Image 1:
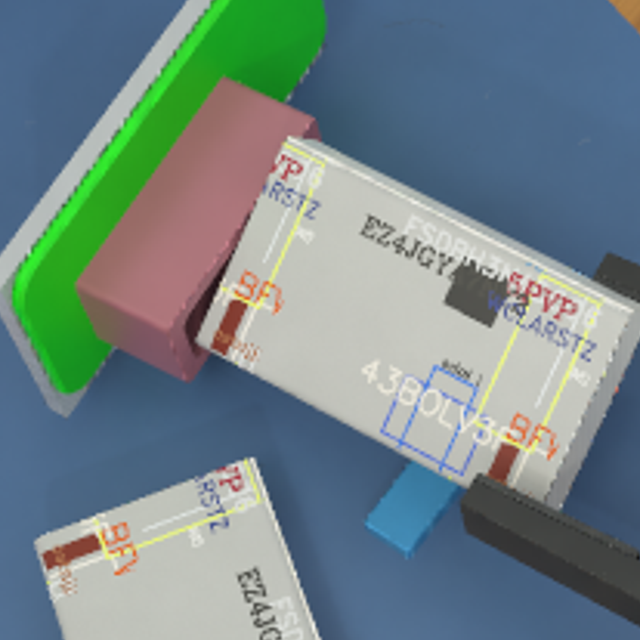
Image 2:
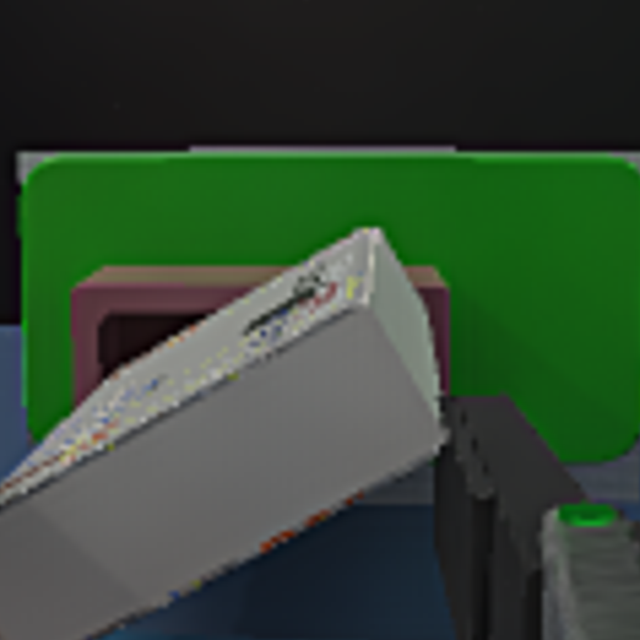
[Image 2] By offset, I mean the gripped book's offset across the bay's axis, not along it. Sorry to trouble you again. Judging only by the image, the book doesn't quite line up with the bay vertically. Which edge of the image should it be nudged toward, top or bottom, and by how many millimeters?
Bottom, 4.2 mm
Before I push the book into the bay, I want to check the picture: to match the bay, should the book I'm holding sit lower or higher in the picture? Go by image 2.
lower
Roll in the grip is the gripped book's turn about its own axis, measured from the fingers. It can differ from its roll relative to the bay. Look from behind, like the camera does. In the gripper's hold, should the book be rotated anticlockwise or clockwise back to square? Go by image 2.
It should be rotated clockwise by 30 degrees.
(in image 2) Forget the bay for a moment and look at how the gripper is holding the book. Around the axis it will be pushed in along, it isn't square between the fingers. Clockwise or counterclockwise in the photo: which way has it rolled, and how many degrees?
counterclockwise, 30 degrees
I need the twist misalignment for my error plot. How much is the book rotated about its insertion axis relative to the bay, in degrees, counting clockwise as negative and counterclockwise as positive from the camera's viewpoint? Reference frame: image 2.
30°
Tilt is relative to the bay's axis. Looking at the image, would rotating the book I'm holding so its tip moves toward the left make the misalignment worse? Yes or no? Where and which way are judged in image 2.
No
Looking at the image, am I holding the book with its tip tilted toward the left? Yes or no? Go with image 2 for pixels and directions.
No
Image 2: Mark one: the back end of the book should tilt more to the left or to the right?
right
